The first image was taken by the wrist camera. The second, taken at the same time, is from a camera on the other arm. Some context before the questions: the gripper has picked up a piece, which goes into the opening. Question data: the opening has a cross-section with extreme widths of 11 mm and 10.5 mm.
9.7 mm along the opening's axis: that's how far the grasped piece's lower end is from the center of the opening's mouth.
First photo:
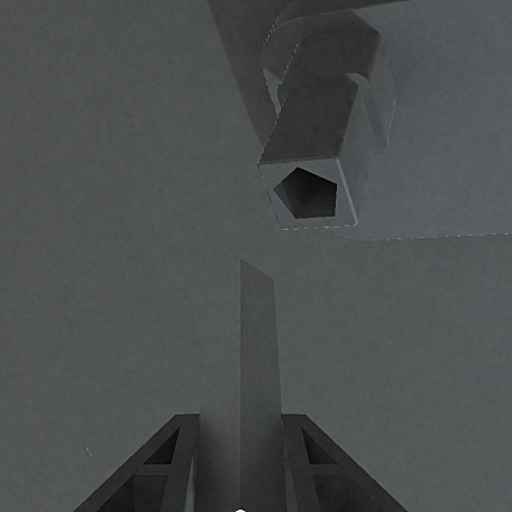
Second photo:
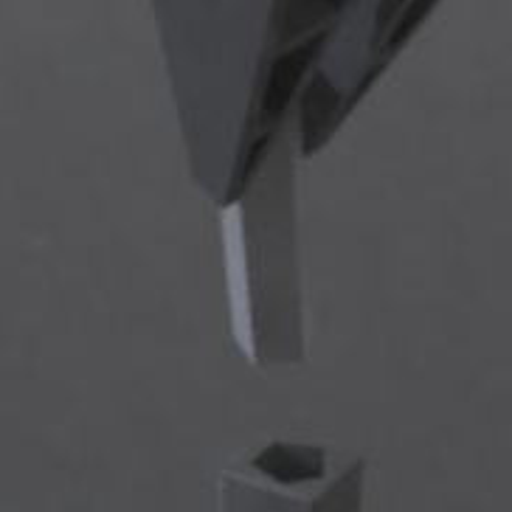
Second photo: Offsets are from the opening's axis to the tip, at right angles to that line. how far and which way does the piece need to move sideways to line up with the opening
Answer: 3.0 mm right
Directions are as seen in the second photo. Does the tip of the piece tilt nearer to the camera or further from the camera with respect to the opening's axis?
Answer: Further
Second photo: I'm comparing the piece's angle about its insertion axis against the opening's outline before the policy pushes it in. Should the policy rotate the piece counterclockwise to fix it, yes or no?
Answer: Yes.
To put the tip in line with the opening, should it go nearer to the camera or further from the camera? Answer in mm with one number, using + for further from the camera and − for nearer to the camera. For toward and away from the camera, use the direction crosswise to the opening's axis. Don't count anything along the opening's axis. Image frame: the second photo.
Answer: -15.9
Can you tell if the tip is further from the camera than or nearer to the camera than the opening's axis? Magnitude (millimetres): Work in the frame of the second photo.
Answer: Further, 15.9 mm
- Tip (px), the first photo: (240, 287)
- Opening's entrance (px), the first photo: (307, 195)
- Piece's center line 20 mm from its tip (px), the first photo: (240, 378)
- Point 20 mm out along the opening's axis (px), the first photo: (279, 285)
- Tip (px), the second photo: (275, 339)
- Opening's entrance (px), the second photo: (292, 462)
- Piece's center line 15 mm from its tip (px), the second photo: (268, 254)
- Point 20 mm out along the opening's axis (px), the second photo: (299, 322)
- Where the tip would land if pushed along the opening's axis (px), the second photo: (272, 403)
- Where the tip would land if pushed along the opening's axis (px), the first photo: (255, 246)
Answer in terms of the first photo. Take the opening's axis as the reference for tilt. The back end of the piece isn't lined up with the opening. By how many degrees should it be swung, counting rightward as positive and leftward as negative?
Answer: -13°
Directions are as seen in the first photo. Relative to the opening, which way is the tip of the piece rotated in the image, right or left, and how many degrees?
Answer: Left, 13 degrees
